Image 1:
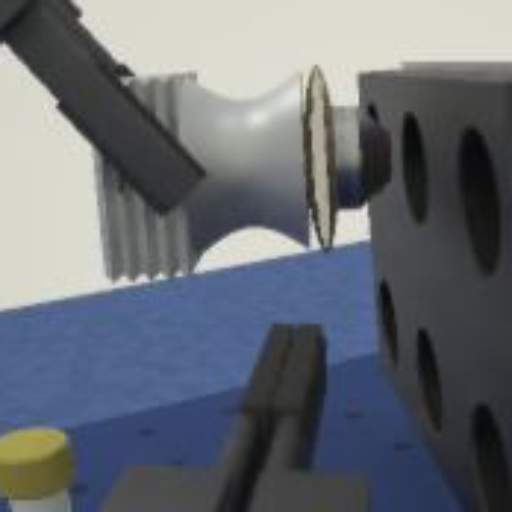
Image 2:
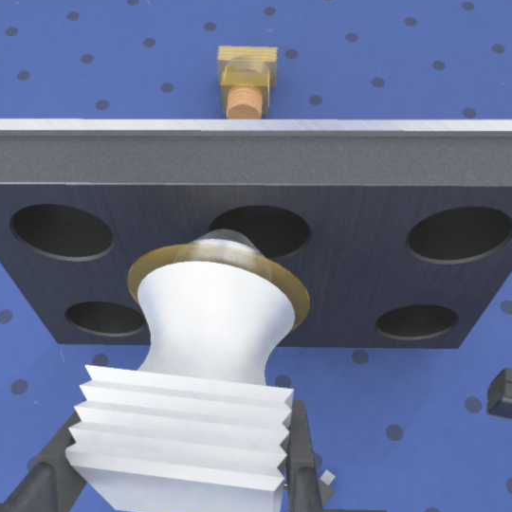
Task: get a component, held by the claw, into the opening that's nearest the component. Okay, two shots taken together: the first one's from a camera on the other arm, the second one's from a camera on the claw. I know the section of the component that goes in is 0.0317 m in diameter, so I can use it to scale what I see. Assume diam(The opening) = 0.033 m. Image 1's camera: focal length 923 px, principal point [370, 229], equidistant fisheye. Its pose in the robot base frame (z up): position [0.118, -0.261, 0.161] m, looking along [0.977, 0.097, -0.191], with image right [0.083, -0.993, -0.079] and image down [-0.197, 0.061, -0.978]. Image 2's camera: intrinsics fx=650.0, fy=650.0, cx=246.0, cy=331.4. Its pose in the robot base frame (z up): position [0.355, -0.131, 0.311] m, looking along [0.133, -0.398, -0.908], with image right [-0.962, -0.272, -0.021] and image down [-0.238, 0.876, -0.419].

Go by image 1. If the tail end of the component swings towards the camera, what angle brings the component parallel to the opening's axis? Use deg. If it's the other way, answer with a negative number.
+6
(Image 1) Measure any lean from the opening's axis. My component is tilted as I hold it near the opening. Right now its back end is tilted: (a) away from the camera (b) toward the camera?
a
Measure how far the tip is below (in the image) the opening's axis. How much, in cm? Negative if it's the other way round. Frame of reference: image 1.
-0.5
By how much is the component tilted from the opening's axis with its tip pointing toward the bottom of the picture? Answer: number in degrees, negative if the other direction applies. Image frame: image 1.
+2
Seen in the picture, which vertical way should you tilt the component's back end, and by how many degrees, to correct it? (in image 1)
Down, 2°
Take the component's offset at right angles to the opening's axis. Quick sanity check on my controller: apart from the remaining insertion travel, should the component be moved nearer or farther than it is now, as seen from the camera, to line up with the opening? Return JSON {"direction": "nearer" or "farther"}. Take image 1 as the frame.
{"direction": "nearer"}
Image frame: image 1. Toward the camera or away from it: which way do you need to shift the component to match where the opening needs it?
Toward
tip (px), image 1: [389, 155]
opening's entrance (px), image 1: [414, 169]
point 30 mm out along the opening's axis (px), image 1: [313, 179]
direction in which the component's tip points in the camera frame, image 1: [1.00, -0.06, 0.05]
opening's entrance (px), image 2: [259, 235]
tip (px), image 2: [227, 242]
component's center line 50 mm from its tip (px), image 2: [203, 382]
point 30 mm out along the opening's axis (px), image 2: [258, 315]
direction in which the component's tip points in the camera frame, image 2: [0.13, -0.89, 0.44]
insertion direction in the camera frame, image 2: [0.02, -0.91, 0.42]
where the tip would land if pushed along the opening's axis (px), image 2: [228, 229]
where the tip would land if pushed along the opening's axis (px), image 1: [405, 153]
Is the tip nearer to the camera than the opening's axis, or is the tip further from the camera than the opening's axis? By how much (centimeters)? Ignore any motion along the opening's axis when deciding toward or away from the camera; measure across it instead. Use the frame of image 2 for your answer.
nearer, 0.3 cm
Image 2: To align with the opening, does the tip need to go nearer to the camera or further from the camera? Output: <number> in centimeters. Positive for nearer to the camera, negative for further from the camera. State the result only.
-0.3
